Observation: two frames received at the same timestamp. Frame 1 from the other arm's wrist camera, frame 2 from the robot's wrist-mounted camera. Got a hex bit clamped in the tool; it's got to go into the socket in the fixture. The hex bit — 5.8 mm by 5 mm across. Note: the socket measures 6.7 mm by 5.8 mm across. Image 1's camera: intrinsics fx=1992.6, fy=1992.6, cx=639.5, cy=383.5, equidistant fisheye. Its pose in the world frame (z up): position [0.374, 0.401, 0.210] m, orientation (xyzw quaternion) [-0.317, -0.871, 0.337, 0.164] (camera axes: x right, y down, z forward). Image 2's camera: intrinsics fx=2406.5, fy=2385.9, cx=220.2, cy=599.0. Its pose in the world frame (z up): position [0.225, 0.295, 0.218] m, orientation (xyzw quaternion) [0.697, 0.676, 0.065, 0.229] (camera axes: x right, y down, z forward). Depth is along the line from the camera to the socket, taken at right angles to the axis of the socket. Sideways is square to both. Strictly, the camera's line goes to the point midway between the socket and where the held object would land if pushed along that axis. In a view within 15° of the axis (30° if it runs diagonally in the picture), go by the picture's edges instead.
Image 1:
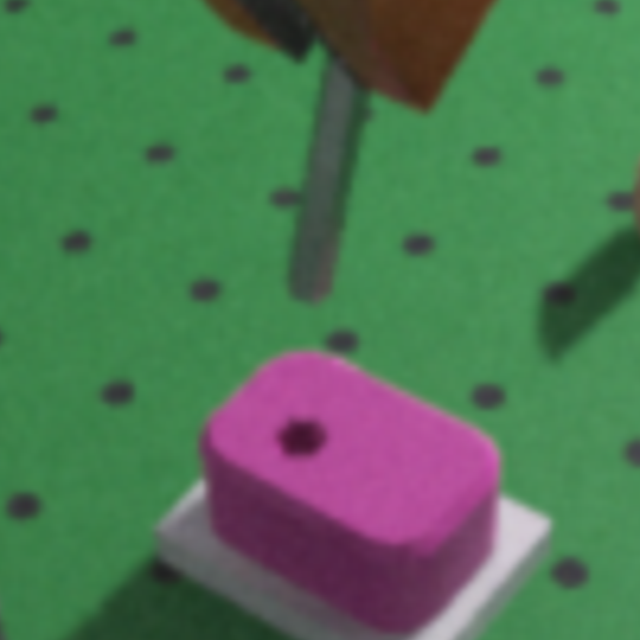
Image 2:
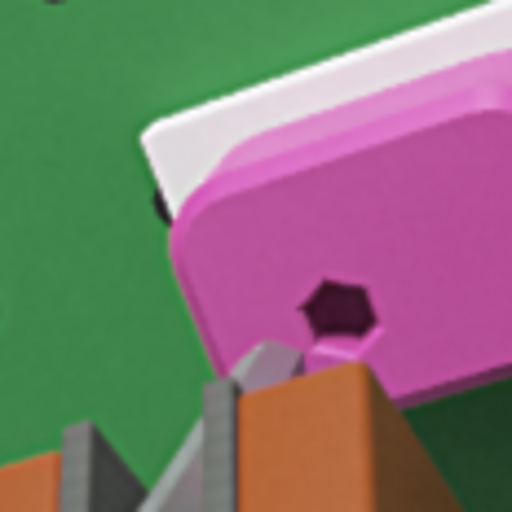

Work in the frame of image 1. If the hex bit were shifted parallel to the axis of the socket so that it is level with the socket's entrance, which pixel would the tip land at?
(316, 423)

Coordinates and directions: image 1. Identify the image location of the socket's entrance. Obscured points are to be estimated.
(300, 437)

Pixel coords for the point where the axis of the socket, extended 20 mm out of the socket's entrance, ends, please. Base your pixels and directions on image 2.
(294, 397)

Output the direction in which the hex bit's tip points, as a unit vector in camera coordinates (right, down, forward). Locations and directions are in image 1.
[-0.24, 0.68, 0.69]

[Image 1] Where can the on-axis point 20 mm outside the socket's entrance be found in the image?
(292, 323)

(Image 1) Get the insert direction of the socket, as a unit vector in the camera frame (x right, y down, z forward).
[-0.07, 0.69, 0.72]

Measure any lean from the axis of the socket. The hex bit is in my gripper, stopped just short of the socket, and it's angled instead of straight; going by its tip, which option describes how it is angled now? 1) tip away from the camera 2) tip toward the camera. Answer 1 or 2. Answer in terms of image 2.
1

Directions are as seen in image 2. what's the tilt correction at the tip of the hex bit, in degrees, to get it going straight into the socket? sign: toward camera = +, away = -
+10°

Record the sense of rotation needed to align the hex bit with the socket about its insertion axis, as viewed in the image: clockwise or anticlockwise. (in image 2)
anticlockwise

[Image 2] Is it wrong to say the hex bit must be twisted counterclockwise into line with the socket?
No

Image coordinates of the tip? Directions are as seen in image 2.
(274, 374)

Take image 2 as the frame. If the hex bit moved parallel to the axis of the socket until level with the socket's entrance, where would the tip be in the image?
(329, 286)

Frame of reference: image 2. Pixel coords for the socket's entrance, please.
(340, 319)

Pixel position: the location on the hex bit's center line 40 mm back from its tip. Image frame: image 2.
(204, 497)

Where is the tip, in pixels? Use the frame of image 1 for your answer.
(307, 290)

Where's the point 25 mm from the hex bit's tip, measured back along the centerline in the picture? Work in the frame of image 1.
(338, 126)

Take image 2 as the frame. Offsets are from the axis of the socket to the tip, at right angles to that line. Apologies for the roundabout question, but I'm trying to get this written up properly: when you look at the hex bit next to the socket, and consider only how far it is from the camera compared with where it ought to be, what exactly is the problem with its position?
It's too close to the camera

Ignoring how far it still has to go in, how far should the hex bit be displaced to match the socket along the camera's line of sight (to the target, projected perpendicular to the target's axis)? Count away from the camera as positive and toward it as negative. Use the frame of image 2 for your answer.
+2.0 mm

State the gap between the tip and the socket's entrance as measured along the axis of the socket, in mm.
23.1 mm

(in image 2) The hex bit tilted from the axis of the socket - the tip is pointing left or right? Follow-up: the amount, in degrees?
left, 1°

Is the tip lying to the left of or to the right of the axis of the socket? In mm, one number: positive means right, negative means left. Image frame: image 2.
-2.2

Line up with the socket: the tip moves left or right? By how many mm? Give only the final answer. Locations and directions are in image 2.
right, 2.2 mm
